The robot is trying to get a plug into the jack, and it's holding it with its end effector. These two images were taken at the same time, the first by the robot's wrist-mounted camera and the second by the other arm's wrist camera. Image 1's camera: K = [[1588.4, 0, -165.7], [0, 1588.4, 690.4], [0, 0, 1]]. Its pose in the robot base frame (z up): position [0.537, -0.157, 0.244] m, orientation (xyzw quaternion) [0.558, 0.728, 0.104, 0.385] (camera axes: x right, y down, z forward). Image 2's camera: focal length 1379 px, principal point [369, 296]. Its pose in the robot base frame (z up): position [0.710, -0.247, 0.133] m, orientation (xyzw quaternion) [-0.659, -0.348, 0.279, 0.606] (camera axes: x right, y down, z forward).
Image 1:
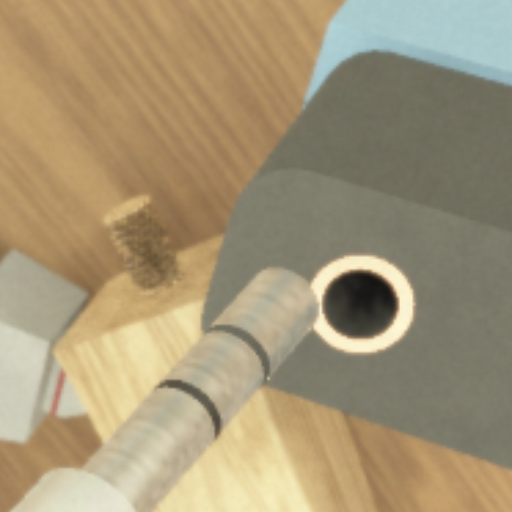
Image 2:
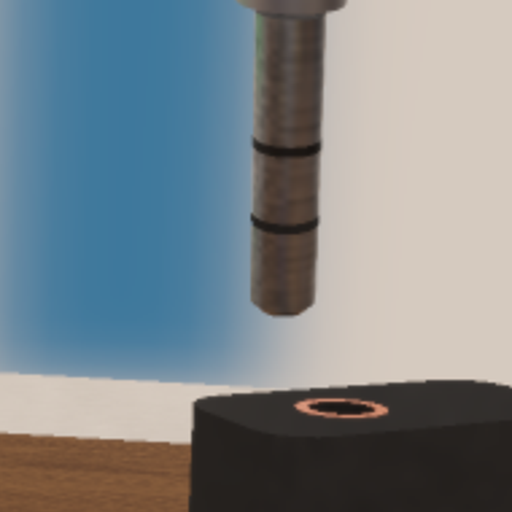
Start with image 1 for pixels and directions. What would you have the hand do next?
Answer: Swing the plug's rear end 8° to the right and 18° toward the viewer, pivoting on its tip. Shift the plug 5.6 mm to the right and 2.9 mm away from the viewer. Then push it straight in.
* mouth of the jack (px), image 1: [359, 304]
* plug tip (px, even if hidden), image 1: [290, 294]
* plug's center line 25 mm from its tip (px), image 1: [127, 479]
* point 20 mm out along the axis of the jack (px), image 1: [304, 408]
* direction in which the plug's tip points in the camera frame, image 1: [0.62, -0.67, 0.41]
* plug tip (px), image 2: [282, 306]
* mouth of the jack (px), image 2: [341, 408]
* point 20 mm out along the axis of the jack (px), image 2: [352, 204]
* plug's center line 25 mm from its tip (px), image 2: [289, 56]
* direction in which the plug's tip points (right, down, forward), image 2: [-0.05, 0.90, 0.43]
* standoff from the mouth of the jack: 9.7 mm
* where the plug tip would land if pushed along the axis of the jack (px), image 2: [278, 404]
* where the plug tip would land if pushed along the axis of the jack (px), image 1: [318, 249]
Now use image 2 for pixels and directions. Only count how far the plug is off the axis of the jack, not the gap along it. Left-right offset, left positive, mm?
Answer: 6.2 mm
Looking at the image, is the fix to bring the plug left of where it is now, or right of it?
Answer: The fix is to bring it right.
